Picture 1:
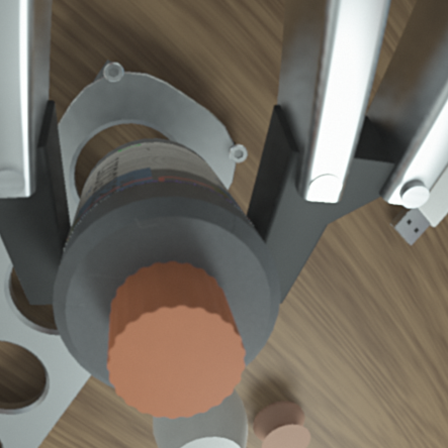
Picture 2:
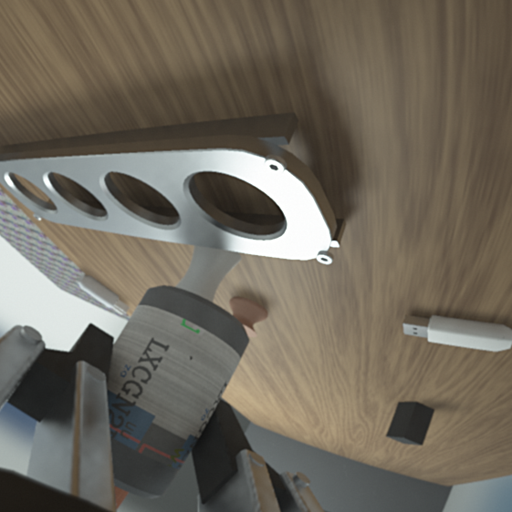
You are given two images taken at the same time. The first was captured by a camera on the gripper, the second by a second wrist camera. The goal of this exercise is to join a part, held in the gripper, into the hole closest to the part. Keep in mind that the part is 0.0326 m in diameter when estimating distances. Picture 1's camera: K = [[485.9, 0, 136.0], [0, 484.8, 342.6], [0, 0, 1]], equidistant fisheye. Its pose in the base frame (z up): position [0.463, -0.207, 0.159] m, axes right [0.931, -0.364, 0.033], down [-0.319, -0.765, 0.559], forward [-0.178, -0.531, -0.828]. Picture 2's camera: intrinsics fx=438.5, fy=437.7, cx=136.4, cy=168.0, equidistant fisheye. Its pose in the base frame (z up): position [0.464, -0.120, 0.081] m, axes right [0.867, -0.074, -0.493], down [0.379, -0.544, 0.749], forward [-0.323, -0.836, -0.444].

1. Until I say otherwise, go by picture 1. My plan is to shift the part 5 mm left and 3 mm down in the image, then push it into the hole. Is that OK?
Yes. It's already straight, so go ahead.
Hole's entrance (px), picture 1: (129, 178)
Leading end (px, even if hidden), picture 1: (152, 205)
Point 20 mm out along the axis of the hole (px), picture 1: (130, 197)
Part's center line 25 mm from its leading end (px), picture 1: (158, 244)
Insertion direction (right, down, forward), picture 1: [-0.03, -0.56, 0.83]
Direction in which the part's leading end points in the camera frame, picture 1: [-0.02, -0.55, 0.84]
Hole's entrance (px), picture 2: (233, 208)
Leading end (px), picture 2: (200, 312)
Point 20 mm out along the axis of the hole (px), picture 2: (207, 261)
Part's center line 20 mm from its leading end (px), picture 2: (165, 373)
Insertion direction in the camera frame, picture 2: [0.49, -0.75, 0.44]
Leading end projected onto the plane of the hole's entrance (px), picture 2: (249, 214)
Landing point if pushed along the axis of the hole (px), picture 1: (144, 170)
